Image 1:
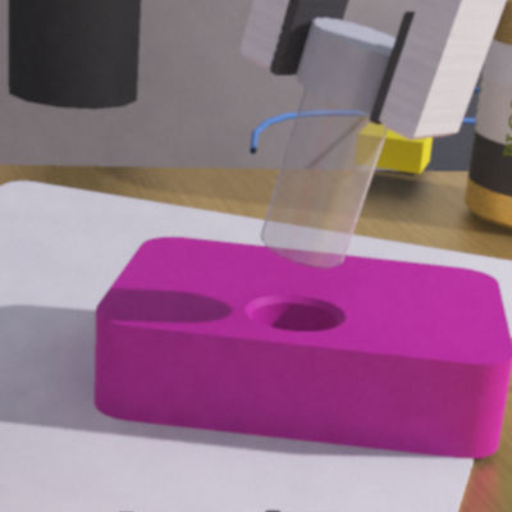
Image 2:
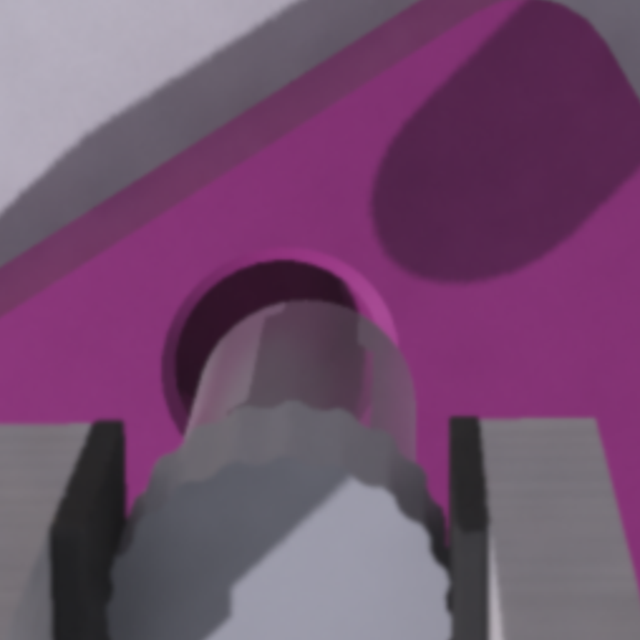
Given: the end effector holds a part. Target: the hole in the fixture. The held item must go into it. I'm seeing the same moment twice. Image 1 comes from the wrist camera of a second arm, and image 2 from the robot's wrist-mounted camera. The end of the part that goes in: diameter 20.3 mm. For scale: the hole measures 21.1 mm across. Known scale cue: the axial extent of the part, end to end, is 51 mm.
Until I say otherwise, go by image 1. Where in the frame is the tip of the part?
[301, 250]
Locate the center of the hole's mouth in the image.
[295, 312]
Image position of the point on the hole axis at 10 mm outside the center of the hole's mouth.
[299, 273]
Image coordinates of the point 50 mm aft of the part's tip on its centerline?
[367, 43]
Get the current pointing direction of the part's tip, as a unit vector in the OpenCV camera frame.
[-0.30, 0.86, 0.42]
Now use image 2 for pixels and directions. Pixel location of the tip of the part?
[307, 401]
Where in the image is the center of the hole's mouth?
[281, 365]
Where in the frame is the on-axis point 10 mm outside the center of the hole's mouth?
[297, 388]
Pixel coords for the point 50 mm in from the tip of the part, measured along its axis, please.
[279, 616]
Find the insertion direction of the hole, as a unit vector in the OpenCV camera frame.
[-0.27, -0.11, 0.96]
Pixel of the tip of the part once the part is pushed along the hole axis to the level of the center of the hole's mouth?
[281, 364]
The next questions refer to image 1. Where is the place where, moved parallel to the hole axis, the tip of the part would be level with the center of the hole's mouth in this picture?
[295, 312]
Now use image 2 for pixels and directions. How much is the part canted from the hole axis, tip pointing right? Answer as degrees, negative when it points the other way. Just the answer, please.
+11.8
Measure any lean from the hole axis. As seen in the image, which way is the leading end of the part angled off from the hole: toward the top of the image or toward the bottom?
top
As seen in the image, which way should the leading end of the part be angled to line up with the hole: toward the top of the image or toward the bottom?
bottom
